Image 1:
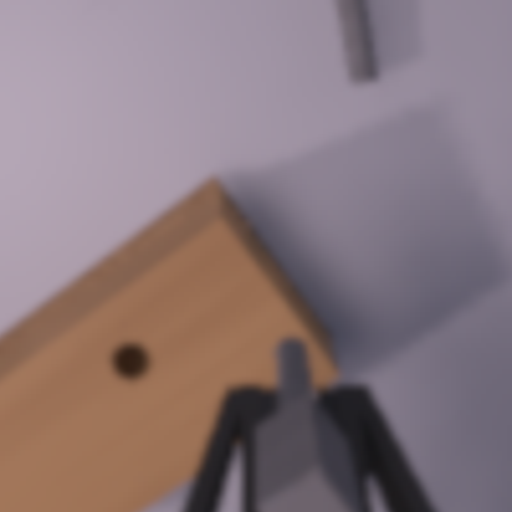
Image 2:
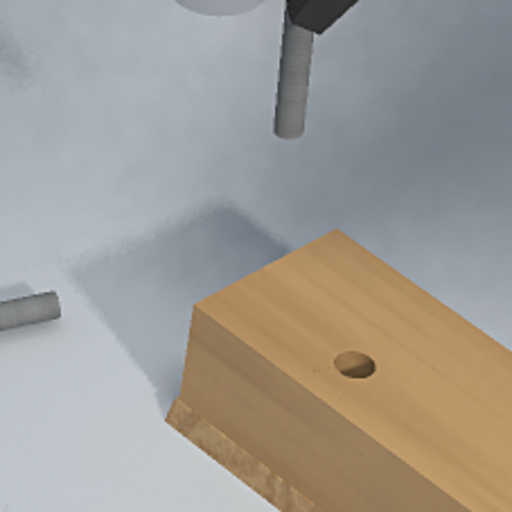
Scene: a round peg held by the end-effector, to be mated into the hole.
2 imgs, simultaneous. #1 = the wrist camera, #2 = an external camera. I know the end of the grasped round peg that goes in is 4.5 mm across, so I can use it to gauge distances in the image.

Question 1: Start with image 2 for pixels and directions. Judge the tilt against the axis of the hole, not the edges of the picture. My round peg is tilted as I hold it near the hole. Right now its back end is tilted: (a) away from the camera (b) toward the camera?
b
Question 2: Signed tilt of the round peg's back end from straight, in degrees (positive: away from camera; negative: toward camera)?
-3°
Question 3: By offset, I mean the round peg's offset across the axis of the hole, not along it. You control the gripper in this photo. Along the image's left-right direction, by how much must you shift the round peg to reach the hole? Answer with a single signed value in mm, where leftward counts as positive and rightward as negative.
-16 mm
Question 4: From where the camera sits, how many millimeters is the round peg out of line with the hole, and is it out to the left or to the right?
16 mm, to the left
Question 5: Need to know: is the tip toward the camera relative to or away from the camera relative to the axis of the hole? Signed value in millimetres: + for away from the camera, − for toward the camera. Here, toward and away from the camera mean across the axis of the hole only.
+20
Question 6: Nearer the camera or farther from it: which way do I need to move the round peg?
Nearer the camera.
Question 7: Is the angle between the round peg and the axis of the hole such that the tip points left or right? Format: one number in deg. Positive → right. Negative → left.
+3
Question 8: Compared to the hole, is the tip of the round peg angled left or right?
Right.
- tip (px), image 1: (291, 352)
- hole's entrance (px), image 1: (131, 361)
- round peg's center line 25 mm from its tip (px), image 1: (297, 408)
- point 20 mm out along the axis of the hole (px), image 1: (123, 408)
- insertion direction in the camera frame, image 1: [0.00, -0.40, 0.92]
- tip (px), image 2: (288, 130)
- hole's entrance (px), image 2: (354, 365)
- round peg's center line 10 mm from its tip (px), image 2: (294, 75)
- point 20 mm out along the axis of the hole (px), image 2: (376, 259)
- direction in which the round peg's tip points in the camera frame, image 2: [0.00, 0.70, 0.72]
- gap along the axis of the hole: 26 mm
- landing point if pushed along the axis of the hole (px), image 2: (265, 266)
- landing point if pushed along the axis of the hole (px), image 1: (281, 297)
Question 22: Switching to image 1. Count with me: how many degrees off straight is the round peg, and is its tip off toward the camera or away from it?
4 degrees, away from the camera.
